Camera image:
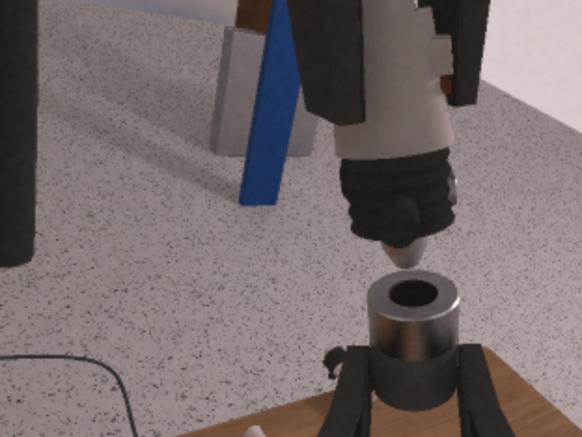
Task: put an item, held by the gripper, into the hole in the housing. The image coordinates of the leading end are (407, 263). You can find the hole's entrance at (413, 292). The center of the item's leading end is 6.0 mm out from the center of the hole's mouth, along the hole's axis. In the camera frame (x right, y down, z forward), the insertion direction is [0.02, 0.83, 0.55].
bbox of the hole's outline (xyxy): [389, 280, 436, 306]
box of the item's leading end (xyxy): [395, 258, 419, 268]
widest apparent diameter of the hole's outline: 47 px
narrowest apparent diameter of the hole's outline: 26 px
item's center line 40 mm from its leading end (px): (383, 52)
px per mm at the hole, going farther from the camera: 2.7
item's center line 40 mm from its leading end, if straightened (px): (402, 55)
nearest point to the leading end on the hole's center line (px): (412, 267)
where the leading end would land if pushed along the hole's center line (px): (407, 288)

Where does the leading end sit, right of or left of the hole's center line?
left

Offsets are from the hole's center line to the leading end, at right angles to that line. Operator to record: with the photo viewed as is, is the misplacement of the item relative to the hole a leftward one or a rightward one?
Leftward

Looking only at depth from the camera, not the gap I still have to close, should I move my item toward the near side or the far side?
Toward the near side.

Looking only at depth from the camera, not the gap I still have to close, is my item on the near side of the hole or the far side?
It's on the far side.

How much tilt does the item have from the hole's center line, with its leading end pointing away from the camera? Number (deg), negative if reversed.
-6

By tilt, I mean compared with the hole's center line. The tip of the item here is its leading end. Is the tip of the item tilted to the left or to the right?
The tip is tilted to the right.

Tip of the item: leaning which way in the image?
Right
